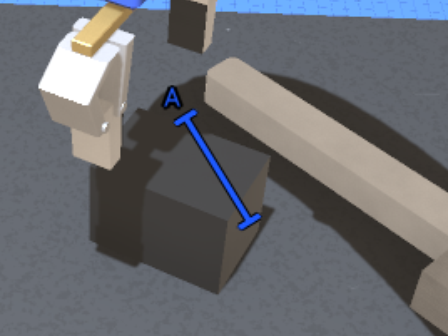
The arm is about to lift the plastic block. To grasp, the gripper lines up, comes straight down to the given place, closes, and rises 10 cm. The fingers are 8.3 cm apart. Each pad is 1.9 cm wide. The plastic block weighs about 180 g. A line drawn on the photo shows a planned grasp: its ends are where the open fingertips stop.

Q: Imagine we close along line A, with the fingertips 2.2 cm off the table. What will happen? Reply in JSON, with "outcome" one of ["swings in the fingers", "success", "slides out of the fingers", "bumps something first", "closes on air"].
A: {"outcome": "bumps something first"}
